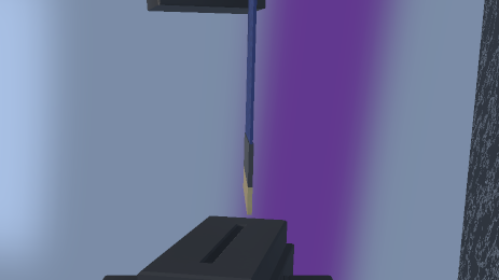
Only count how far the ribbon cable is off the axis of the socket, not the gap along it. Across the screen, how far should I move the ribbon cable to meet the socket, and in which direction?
3.3 mm to the left

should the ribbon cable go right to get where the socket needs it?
no

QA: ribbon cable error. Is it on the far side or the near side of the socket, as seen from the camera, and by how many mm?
Far side, 2.4 mm

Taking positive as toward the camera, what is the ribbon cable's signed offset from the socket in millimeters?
-2.4 mm

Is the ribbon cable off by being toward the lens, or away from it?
Away from the lens, 2.4 mm.
